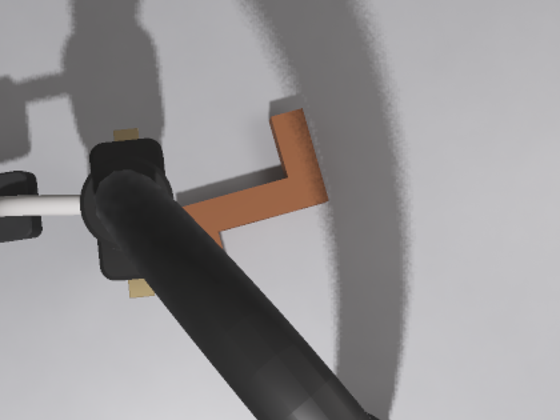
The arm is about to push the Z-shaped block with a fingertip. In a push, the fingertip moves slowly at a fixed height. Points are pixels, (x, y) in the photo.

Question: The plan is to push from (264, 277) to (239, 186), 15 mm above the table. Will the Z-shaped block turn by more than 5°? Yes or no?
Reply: Yes
